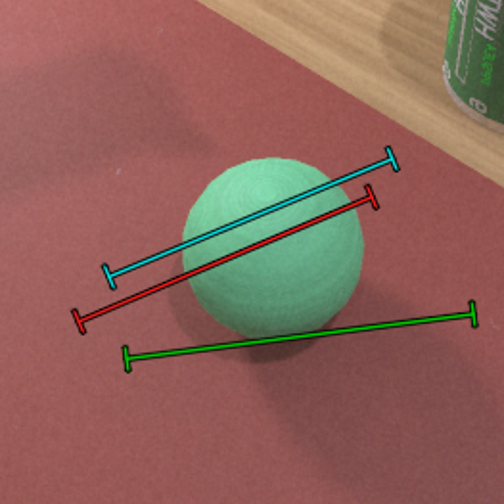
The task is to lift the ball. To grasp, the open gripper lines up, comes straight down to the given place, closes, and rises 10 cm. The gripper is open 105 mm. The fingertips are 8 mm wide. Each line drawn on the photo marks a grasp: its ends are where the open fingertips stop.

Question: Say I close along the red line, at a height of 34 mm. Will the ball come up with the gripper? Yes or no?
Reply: Yes
